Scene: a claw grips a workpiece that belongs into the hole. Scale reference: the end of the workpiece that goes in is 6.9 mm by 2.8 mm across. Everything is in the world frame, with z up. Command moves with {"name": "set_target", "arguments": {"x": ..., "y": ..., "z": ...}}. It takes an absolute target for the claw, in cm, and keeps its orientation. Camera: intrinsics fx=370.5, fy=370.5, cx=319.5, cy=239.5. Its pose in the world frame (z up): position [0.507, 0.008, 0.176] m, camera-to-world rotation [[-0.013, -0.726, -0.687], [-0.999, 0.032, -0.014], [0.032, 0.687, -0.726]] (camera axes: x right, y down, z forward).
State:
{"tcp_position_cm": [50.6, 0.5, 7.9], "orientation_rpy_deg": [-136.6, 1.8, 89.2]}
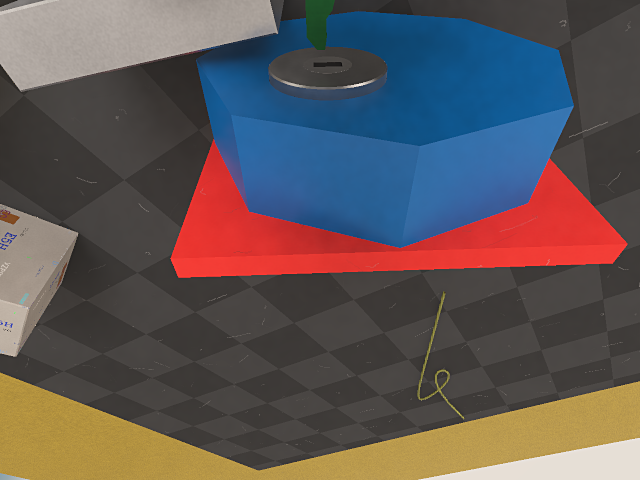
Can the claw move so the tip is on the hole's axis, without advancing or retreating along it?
{"name": "set_target", "arguments": {"x": 50.6, "y": 0.3, "z": 7.7}}
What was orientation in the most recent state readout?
[-136.6, 1.8, 89.2]
